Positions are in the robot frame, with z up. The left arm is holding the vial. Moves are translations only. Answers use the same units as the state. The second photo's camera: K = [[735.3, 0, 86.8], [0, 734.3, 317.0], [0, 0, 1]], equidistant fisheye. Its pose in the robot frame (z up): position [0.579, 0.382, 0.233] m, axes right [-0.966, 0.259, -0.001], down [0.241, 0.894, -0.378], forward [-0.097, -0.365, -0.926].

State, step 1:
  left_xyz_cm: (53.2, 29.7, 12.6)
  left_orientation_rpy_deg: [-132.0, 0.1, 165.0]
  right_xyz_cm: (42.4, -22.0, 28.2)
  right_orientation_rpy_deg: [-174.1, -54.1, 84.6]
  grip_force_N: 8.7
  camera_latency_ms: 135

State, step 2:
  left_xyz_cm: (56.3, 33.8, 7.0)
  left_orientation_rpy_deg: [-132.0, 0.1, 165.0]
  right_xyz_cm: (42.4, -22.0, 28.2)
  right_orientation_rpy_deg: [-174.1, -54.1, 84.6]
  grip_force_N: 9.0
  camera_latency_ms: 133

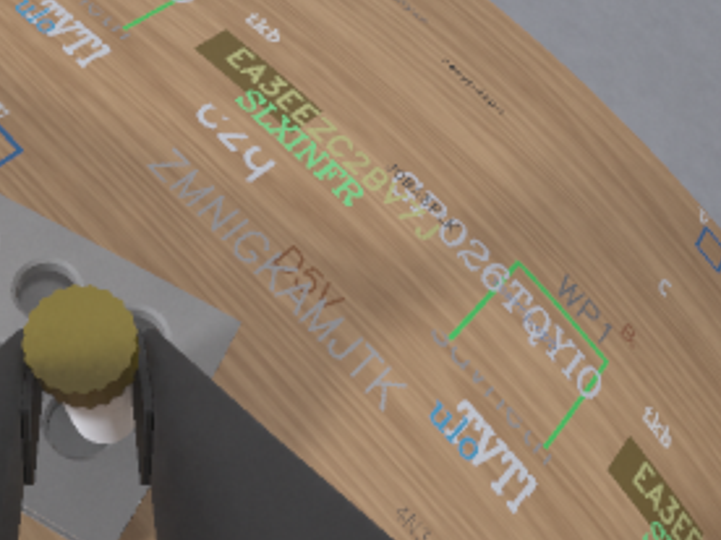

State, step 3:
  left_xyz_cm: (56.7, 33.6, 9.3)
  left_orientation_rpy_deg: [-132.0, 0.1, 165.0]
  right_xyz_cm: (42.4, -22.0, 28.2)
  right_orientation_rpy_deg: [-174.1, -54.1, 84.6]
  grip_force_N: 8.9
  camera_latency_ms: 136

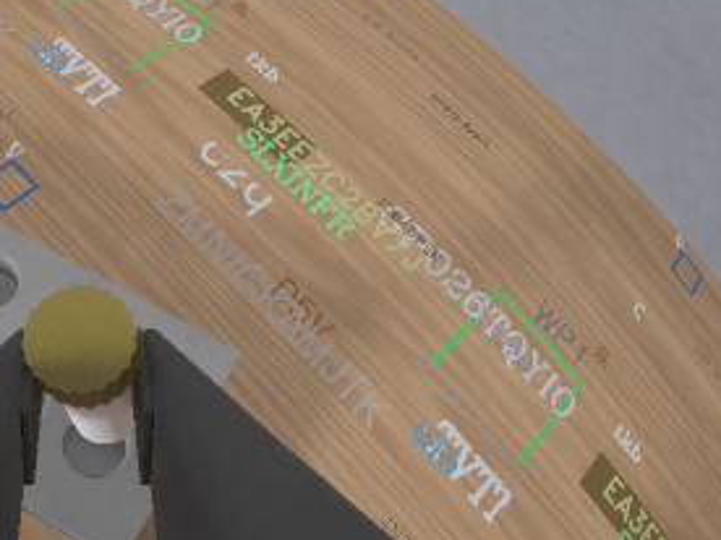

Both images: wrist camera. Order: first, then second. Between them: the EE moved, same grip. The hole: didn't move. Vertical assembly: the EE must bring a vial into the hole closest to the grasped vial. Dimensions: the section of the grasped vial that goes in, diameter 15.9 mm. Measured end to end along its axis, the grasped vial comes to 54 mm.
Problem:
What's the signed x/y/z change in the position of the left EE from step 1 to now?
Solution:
(3.5, 3.9, -3.3)
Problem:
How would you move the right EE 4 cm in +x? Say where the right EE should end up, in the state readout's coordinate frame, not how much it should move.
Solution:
(46.4, -22.0, 28.2)
